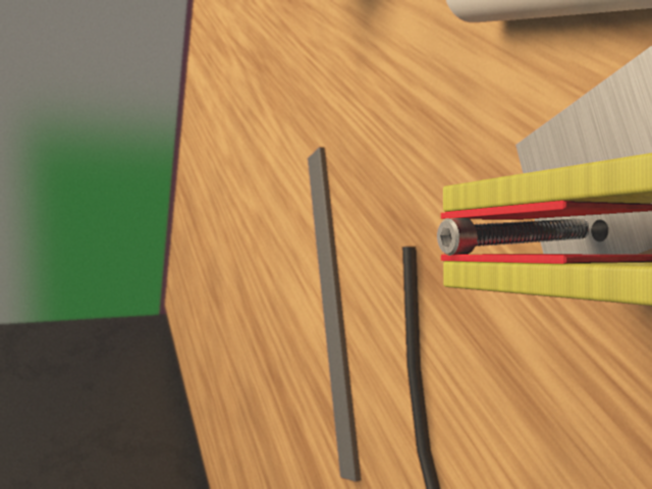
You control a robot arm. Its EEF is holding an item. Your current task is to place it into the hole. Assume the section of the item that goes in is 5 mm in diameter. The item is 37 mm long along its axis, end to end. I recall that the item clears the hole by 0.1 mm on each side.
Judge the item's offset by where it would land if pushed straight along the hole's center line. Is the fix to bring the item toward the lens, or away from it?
Toward the lens, 2.1 mm.
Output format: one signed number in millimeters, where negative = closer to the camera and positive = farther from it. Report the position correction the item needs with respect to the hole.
-2.1
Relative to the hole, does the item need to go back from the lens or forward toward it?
Forward toward the lens, 2.1 mm.
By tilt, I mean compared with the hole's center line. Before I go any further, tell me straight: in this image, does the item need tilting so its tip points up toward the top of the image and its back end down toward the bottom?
No
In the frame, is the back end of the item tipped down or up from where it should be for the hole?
down
